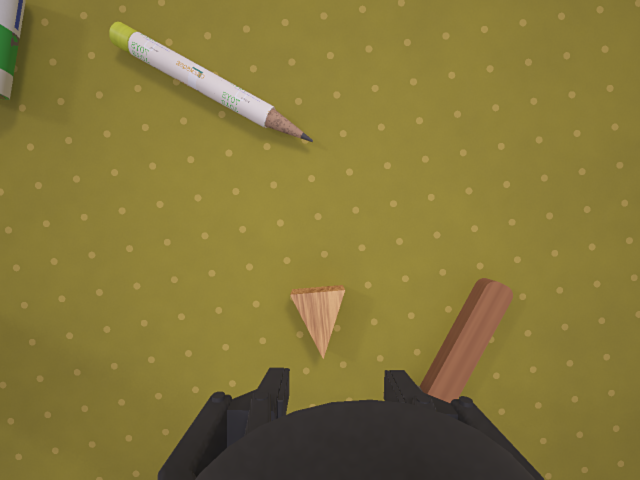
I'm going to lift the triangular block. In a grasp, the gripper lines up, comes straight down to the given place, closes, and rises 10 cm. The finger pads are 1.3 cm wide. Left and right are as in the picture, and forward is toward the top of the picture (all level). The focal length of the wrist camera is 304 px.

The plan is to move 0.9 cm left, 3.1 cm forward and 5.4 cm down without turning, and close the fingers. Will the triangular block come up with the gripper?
Yes.

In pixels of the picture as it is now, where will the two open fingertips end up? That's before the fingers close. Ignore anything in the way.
[283, 289] and [351, 290]
